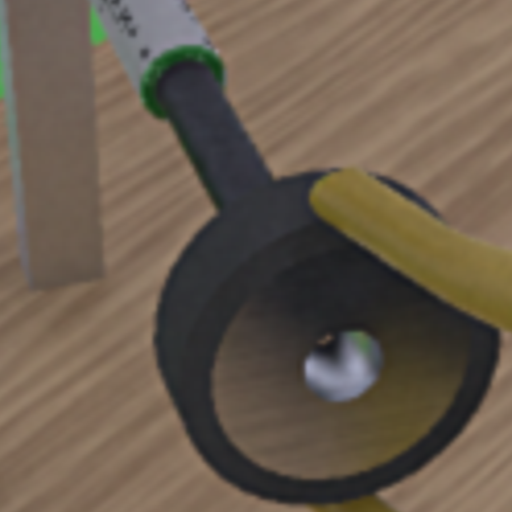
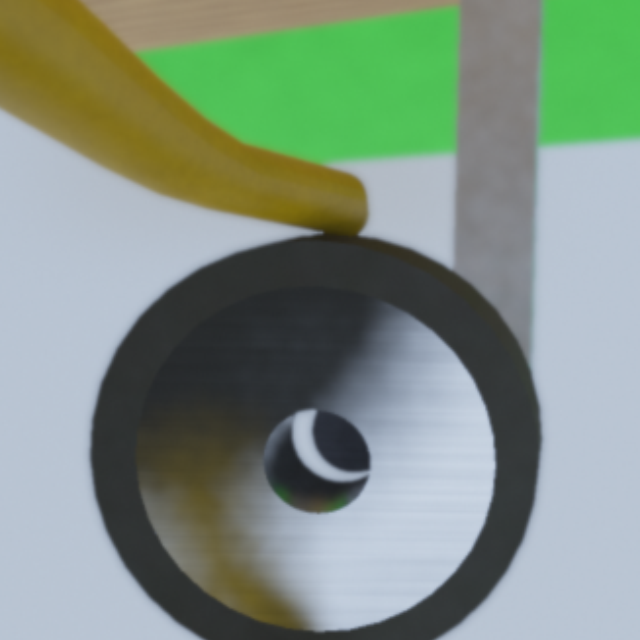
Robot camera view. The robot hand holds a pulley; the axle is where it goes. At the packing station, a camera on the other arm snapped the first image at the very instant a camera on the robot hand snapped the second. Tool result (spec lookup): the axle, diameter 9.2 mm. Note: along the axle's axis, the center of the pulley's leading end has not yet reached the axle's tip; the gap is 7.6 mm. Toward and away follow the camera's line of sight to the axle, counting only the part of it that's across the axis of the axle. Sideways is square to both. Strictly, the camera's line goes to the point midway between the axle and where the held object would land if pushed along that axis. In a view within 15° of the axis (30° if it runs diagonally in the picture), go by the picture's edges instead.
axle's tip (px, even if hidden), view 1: (292, 277)
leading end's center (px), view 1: (310, 313)
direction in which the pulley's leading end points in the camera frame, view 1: [-0.30, -0.51, 0.81]
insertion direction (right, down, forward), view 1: [-0.33, -0.63, 0.70]
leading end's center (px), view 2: (342, 433)
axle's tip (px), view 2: (354, 430)
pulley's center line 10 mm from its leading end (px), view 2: (323, 455)
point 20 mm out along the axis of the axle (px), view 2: (311, 437)
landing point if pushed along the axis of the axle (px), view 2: (357, 431)
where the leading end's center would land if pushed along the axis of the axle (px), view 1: (290, 277)
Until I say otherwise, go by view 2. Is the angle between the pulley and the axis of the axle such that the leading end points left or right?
left
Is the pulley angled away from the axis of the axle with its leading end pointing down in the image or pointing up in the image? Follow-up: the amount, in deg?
up, 10°
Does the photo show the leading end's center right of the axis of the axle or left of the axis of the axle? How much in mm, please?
right, 0.3 mm
